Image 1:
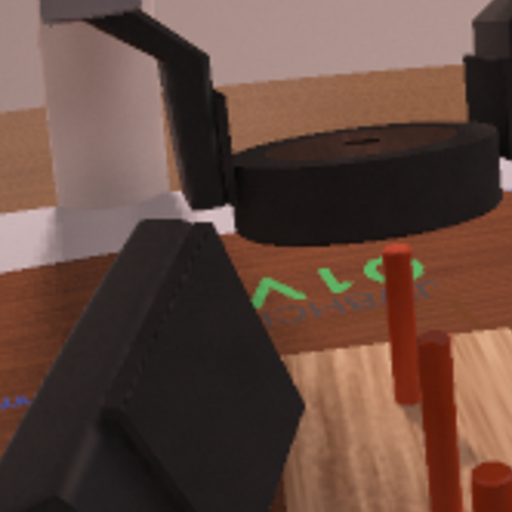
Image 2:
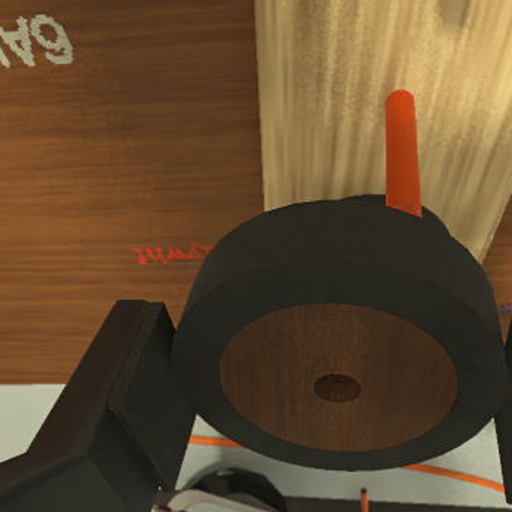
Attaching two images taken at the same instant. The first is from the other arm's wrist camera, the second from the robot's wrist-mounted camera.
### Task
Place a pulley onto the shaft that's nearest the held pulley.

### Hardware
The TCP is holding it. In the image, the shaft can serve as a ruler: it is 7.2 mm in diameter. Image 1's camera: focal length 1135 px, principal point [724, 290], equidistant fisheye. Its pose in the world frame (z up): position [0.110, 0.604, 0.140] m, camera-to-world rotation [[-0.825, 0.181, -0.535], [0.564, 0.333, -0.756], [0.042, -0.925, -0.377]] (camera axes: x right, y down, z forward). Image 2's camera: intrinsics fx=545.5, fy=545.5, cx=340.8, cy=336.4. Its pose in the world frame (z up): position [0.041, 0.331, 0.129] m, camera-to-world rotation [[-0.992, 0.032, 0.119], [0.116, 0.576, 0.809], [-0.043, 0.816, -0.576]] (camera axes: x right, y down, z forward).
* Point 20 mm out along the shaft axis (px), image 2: [406, 297]
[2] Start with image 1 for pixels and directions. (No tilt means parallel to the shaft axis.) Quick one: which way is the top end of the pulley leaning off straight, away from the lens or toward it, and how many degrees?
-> Away from the lens, 7.2°
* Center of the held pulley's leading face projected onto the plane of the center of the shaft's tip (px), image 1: [379, 344]
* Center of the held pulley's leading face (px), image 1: [369, 214]
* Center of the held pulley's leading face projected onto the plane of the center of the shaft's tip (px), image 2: [348, 217]
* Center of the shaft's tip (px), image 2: [404, 219]
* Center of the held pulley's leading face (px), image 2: [343, 325]
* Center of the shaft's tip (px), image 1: [433, 336]
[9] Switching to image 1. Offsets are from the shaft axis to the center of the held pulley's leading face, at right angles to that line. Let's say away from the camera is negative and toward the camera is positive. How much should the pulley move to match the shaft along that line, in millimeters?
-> -2.0 mm
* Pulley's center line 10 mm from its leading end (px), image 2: [338, 370]
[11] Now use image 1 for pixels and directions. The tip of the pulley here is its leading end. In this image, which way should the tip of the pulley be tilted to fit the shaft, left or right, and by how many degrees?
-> Left, 2.9 degrees
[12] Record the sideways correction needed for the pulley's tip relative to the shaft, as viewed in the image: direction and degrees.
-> Left, 2.9°
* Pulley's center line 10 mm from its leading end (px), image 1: [363, 161]
